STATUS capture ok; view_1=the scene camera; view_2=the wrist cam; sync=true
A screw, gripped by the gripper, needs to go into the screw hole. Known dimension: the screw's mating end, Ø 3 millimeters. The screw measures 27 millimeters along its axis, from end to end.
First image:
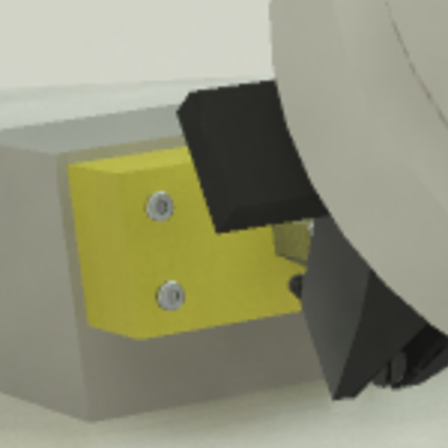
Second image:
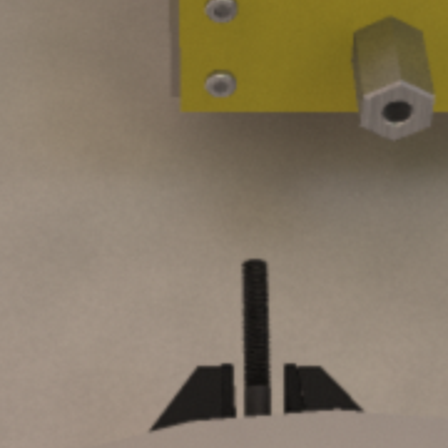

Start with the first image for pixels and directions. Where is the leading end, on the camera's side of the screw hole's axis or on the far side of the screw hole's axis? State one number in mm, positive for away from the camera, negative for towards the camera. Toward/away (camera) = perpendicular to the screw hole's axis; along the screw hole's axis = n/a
-17.3
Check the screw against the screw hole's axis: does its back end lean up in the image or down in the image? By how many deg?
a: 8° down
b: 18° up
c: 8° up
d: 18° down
d
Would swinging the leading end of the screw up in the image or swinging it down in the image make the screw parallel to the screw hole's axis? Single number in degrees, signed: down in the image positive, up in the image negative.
18
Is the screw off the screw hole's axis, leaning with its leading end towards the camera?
Yes
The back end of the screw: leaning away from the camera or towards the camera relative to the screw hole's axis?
Away
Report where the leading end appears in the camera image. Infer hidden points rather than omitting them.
x=297, y=283
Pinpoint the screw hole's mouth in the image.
x=340, y=239
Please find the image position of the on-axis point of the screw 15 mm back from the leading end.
x=347, y=330
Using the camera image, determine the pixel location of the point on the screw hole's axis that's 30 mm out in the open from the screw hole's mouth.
x=437, y=257
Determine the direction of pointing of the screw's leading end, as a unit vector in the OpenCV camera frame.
[-0.49, -0.53, 0.69]
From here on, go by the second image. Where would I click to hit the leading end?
x=254, y=263
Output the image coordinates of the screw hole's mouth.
x=397, y=113
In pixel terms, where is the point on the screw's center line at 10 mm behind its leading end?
x=256, y=348
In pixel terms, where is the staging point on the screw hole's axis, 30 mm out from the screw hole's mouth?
x=427, y=296
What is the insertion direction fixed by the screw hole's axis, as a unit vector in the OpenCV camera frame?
[0.00, -0.66, 0.75]
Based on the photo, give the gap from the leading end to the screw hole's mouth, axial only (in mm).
24.2
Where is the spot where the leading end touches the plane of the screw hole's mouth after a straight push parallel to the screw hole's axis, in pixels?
x=248, y=119
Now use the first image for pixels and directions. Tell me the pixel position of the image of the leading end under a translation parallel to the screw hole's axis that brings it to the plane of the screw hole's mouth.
x=223, y=266
